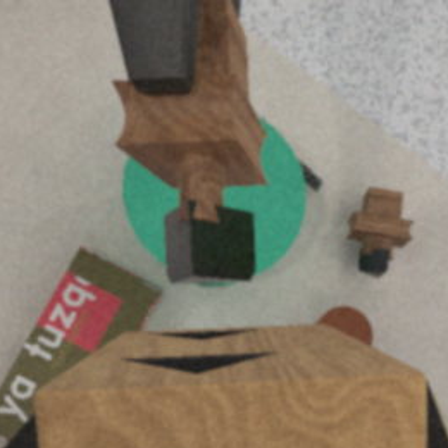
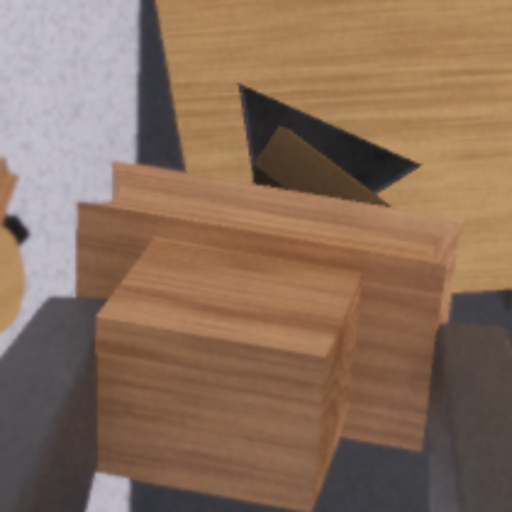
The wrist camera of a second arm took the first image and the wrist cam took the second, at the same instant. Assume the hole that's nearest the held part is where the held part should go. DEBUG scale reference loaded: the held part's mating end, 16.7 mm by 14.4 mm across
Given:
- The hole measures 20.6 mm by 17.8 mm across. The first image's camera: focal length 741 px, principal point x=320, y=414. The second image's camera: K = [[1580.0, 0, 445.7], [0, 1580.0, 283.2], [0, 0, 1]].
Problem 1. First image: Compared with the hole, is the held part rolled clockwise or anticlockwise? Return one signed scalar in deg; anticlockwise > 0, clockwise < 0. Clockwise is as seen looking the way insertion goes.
-12
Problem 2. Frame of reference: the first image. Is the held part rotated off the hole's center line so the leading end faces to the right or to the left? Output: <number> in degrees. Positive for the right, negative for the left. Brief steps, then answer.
Leading end at x=205, y=280
30 mm back along its center line: x=198, y=105
If it were straight, that would be at x=194, y=100
The difference has a component of 3.4 px to the right
At about 5.92 px/mm, that's 3.4 / 5.92 = 0.6 mm
Its back end leans asin(0.6 / 30) = 1° that way, so its leading end points to the left
=> -1
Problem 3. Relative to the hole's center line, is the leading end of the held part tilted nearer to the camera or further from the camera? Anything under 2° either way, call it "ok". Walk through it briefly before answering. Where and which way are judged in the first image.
Leading end at x=205, y=280
30 mm back along its center line: x=198, y=105
If it were straight, that would be at x=194, y=100
The difference has a component of 3.9 px further from the camera
At about 1.29 px/mm, that's 3.9 / 1.29 = 3.0 mm
Its back end leans asin(3.0 / 30) = 6° that way, so its leading end points nearer to the camera
=> nearer
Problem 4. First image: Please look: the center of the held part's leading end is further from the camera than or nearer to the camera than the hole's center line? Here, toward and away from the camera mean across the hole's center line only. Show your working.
The first image: leading end at x=205, y=280, hole at x=204, y=334
The second image: leading end at x=322, y=200, hole at x=309, y=172
Let g be the gap along the axis, d the offset away from the first image's camera, and s the offset to the right in the first image
s ≈ 0.7 mm
In the first image it looks 9.4 mm out along the axis: 1.0 g + 0.08 d = 9.4
In the second image it looks 2.2 mm across the axis (right is positive): -0.91 d - 0.41 s = 2.2
Solving: g = 9.6 mm, d = -2.7 mm
=> nearer
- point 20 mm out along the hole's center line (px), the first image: x=198, y=221
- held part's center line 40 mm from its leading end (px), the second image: x=219, y=390
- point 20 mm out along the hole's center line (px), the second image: x=284, y=250
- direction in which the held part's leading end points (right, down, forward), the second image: [0.14, -0.44, 0.89]
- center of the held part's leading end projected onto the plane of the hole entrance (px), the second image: x=332, y=165
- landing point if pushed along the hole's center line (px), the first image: x=208, y=335
